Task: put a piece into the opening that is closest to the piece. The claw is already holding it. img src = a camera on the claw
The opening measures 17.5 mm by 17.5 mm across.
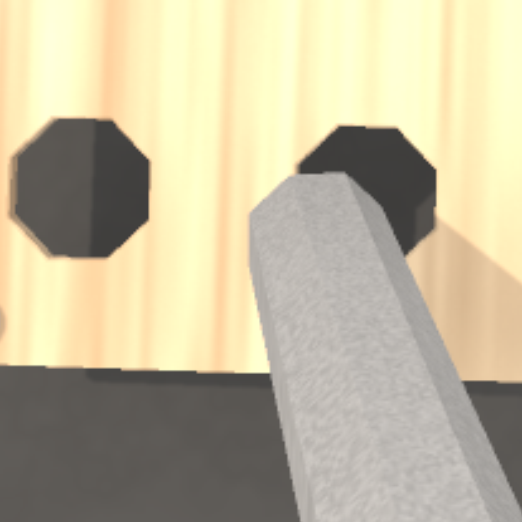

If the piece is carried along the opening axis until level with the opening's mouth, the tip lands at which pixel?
(325, 221)

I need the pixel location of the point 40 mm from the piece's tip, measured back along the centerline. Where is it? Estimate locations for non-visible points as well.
(383, 445)

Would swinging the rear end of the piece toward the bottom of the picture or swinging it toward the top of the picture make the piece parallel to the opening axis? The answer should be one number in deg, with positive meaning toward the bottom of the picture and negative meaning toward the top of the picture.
-20

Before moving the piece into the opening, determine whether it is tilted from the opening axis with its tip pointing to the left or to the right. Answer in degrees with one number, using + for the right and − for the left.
-16

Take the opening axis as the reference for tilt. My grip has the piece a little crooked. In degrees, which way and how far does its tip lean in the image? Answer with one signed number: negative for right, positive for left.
16°

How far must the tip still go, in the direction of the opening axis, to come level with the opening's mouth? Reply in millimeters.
Hard to tell from nearly end-on: roughly 0 to 15 mm. A look from the side would help.

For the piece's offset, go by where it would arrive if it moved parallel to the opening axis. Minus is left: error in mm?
-5.0 mm

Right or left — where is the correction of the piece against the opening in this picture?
Right

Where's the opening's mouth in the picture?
(365, 197)

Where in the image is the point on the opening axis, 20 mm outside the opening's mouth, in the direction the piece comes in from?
(347, 215)

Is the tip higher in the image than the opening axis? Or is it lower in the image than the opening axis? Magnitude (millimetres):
lower, 3.0 mm

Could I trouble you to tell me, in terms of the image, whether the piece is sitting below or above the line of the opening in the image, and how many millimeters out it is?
Below, 3.0 mm
